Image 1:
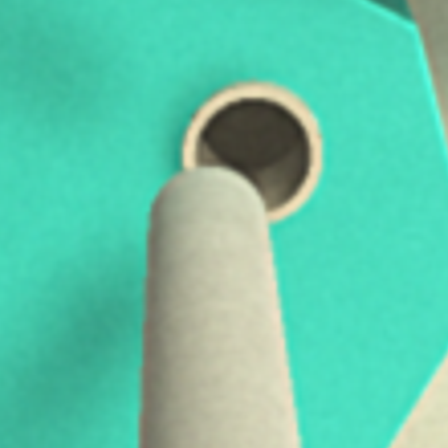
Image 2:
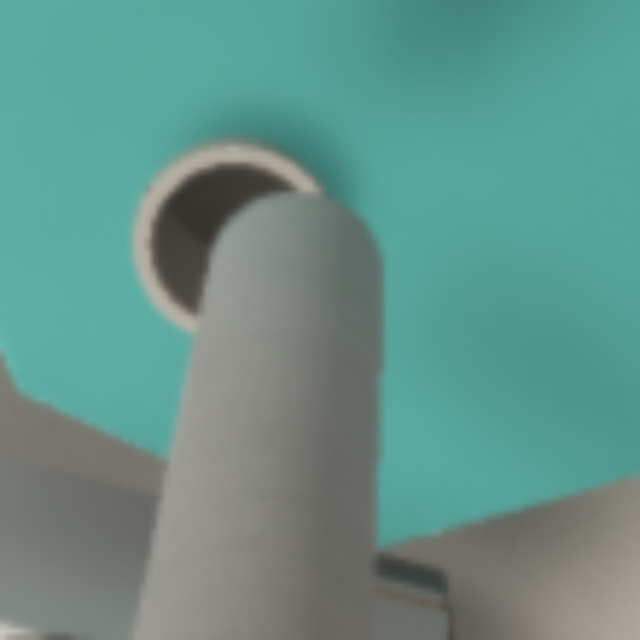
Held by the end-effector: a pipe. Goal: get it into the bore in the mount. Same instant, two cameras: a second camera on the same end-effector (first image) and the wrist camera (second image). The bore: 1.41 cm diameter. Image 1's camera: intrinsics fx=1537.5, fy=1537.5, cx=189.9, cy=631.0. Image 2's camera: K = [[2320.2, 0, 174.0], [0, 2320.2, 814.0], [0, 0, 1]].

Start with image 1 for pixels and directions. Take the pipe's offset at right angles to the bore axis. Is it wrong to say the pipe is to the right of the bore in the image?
Yes

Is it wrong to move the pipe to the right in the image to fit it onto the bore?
No
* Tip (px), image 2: (297, 277)
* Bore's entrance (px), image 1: (252, 157)

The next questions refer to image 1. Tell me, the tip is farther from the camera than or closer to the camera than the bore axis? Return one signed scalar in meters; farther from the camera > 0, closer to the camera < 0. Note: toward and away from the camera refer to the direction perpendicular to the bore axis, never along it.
0.0032

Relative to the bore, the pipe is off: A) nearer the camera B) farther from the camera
B
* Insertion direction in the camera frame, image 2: [0.05, -0.56, 0.83]
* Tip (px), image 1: (207, 225)
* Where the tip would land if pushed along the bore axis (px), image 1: (209, 183)
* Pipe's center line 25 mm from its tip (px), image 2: (280, 415)
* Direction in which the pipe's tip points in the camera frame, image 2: [0.09, -0.56, 0.82]
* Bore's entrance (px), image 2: (234, 246)
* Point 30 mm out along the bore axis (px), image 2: (222, 396)

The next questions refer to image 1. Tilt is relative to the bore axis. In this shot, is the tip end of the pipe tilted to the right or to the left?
It's tilted to the left.

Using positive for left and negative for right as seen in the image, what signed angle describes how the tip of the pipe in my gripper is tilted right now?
2.1°
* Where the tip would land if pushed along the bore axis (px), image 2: (298, 209)
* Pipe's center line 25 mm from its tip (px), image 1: (211, 311)
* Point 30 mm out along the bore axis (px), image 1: (254, 245)
